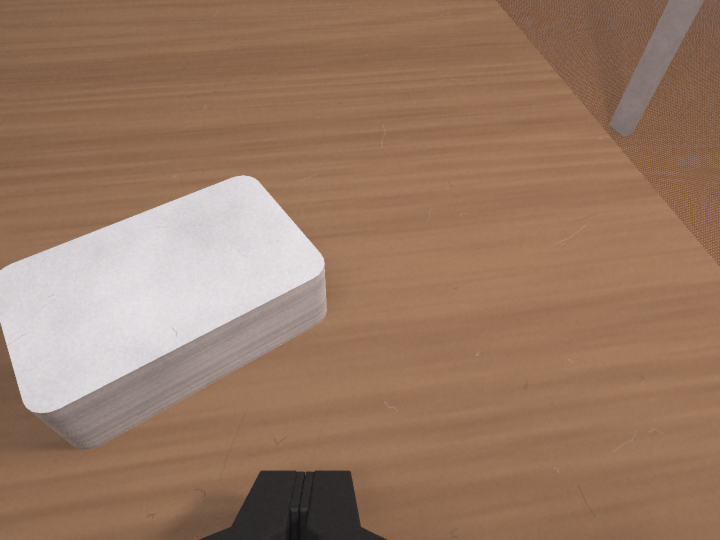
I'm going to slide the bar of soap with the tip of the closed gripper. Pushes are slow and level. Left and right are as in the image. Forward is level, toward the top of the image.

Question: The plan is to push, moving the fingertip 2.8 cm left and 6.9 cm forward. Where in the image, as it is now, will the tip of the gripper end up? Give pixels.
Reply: (236, 284)

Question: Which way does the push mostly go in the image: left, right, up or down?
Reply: up

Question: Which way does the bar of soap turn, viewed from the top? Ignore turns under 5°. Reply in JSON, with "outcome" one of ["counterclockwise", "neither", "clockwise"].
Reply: {"outcome": "counterclockwise"}
